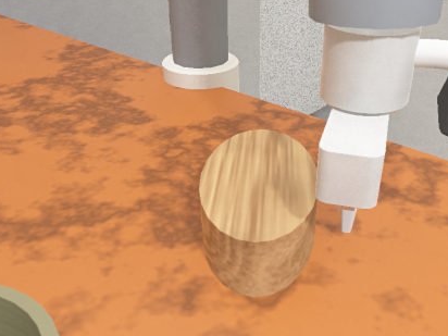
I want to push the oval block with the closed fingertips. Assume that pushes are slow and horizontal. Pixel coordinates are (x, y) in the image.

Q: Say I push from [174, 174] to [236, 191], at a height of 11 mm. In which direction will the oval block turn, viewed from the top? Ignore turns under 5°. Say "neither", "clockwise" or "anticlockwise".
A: clockwise
